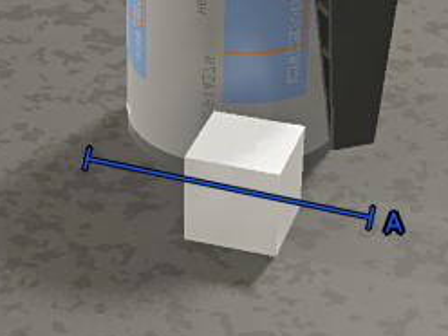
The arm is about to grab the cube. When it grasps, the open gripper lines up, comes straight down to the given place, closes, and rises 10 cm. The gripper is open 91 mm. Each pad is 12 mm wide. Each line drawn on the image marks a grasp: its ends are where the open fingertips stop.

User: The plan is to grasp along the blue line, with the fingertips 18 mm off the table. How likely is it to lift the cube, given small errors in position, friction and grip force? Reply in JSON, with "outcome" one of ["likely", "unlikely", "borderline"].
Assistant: {"outcome": "likely"}
